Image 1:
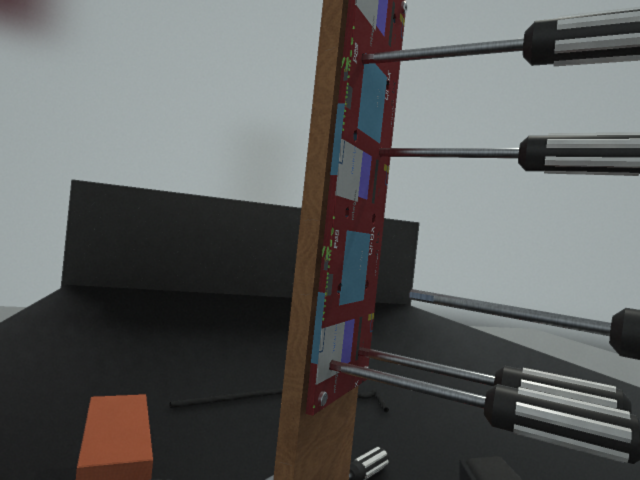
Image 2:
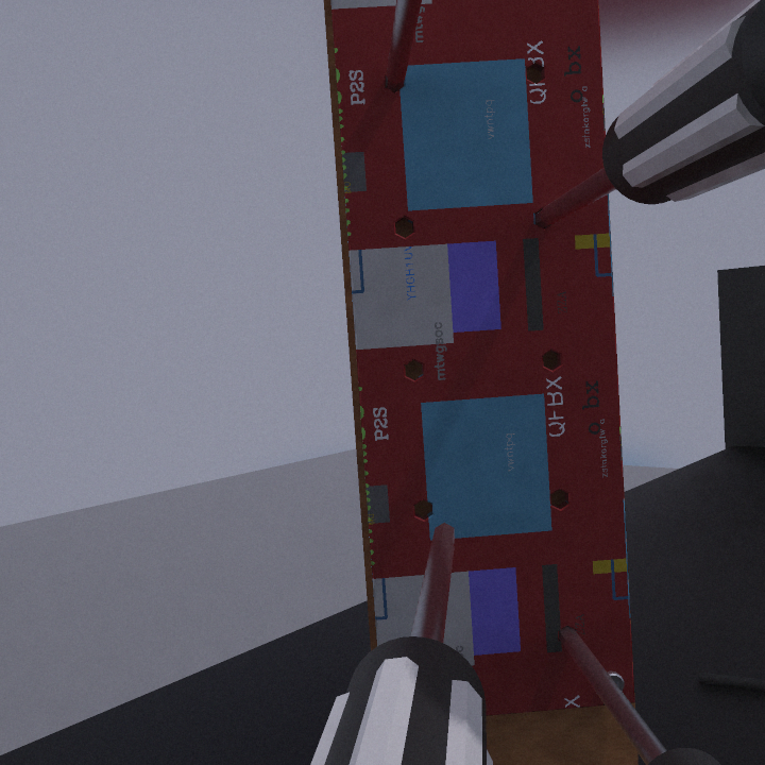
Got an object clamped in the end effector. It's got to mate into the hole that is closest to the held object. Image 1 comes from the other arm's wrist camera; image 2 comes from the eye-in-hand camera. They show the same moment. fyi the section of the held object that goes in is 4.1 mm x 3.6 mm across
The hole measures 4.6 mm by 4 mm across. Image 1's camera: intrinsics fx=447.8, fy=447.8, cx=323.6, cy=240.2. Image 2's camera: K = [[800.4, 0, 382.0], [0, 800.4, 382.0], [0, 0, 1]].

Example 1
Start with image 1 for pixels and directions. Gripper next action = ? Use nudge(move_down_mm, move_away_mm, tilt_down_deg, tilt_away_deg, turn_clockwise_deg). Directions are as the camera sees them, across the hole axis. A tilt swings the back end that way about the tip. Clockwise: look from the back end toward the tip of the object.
nudge(2.2, -1.1, -1, 9, -1)
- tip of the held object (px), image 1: (410, 294)
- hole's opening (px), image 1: (339, 288)
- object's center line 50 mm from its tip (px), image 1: (554, 319)
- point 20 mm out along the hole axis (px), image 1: (385, 296)
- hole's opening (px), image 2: (423, 510)
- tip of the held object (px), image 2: (444, 532)
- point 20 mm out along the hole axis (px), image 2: (433, 532)
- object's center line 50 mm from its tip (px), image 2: (427, 635)
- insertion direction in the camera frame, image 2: [-0.04, -0.06, 1.00]
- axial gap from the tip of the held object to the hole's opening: 2.95 cm
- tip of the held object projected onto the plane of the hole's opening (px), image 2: (429, 500)
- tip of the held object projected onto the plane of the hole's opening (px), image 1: (341, 283)
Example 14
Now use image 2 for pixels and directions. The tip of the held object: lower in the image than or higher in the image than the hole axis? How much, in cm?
higher, 0.22 cm
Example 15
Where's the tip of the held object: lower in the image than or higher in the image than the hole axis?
higher
